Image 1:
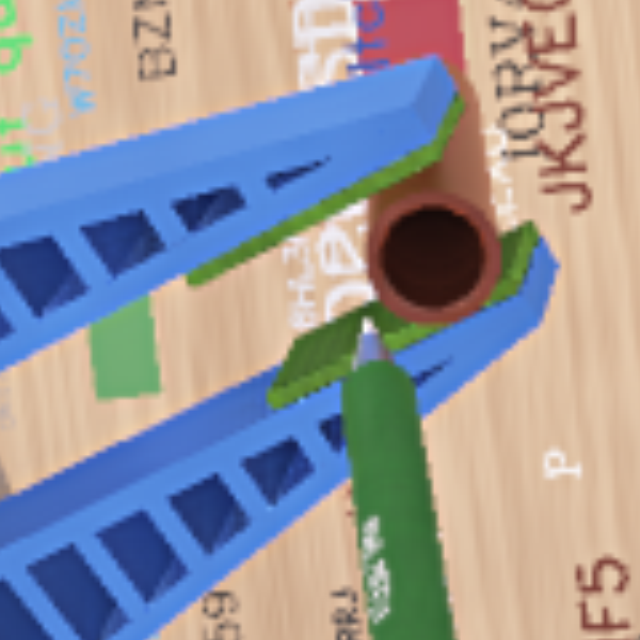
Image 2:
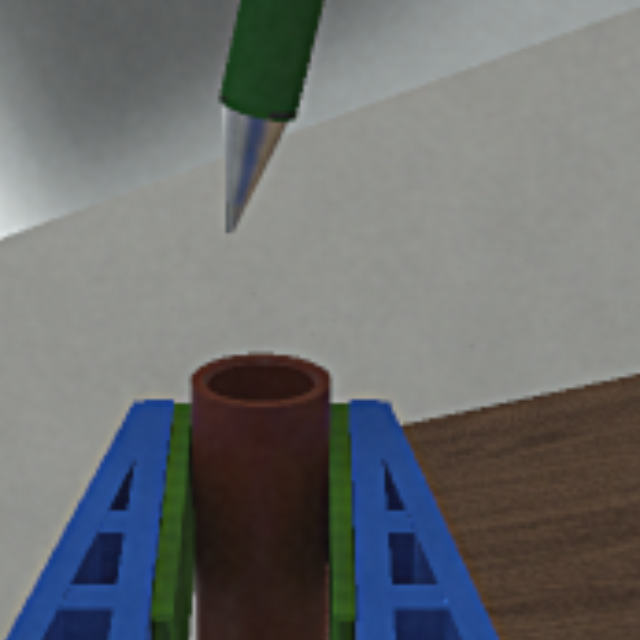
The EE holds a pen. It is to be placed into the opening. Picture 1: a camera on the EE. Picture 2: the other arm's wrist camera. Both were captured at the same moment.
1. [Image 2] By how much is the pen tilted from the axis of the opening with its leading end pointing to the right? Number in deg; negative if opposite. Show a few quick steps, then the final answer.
Leading end at x=229, y=231
20 mm back along its center line: x=275, y=30
If it were straight, that would be at x=227, y=22
The difference has a component of 47.8 px to the right
At about 10.81 px/mm, that's 47.8 / 10.81 = 4.4 mm
Its back end leans asin(4.4 / 20) = 13° that way, so its leading end points to the left
Answer: -13
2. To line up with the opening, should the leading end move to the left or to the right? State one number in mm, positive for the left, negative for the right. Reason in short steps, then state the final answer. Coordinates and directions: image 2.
Leading end at x=229, y=231, opening at x=261, y=379
Gap along the axis ≈ 18.2 mm
Pushed straight in, it lands at x=231, y=402
Its miss has a component of 30.2 px to the left
Scale that way ≈ 9.51 px/mm
Offset = 30.2 / 9.51 = 3.2 mm
Answer: -3.2
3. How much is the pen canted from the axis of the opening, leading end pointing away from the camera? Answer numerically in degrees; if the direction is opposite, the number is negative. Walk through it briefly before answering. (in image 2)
If it were straight, the pen would be seen about 73° from end-on
It's seen about 71° from end-on
Its back end leans 73 - 71 = 2° nearer to the camera, so its leading end points further from the camera
Answer: 2
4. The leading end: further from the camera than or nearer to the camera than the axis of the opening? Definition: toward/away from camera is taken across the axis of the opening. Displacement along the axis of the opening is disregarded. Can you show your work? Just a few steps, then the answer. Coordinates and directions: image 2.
Image 2: leading end at x=229, y=231, opening at x=261, y=379
Image 1: leading end at x=367, y=324, opening at x=433, y=259
Let g be the gap along the axis, d the offset away from image 2's camera, and s the offset to the right in image 2
s ≈ -3.2 mm
In image 2 it looks 14.4 mm out along the axis: 0.93 g + 0.38 d = 14.4
In image 1 it looks -7.2 mm across the axis (right is positive): 0.87 d + 0.49 s = -7.2
Solving: g = 18.1 mm, d = -6.5 mm
Answer: Nearer
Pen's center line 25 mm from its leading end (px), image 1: x=388, y=466
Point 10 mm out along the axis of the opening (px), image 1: x=435, y=289
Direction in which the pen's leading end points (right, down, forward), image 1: [-0.13, -0.69, 0.72]
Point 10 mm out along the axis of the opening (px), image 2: x=261, y=290
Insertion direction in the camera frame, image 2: [-0.01, 0.90, 0.43]
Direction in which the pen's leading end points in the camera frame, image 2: [-0.23, 0.86, 0.45]
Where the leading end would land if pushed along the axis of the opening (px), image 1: x=368, y=267
